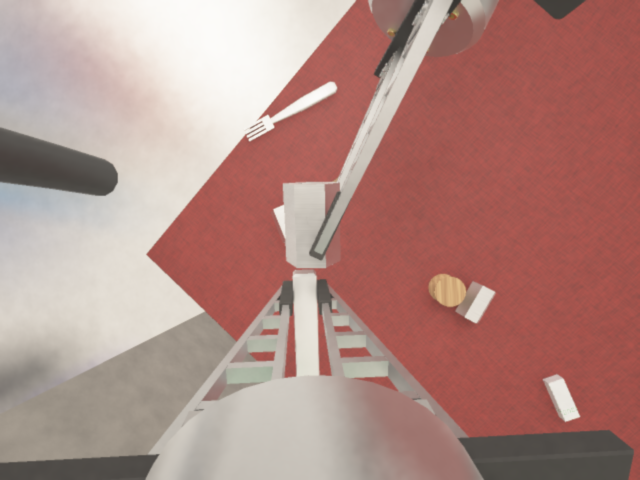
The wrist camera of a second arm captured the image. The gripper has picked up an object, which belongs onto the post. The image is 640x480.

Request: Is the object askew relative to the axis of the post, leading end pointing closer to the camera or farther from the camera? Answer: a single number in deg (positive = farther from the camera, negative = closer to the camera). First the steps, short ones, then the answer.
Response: If it were straight, the object would be seen about 79° from end-on
It's seen about 74° from end-on
Its back end leans 79 - 74 = 5° closer to the camera, so its leading end points farther from the camera
Final answer: 5

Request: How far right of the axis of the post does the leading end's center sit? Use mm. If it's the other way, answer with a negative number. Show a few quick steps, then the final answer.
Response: Leading end at [313, 261], post at [304, 271]
Gap along the axis ≈ 5.1 mm
Pushed straight on, it lands at [313, 270]
Its miss has a component of 9.1 px right
Scale that way ≈ 1.8 px/mm
Offset = 9.1 / 1.8 = 5.1 mm
Final answer: 5.1

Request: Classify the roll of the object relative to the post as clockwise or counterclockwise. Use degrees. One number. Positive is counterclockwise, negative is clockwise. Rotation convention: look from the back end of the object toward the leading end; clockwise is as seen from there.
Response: -6

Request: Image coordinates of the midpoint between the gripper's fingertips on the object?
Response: [313, 251]

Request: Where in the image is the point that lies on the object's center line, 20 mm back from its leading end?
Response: [312, 225]

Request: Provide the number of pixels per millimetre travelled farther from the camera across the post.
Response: 0.4

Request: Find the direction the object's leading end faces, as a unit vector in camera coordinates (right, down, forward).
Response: [0.02, 0.97, 0.24]
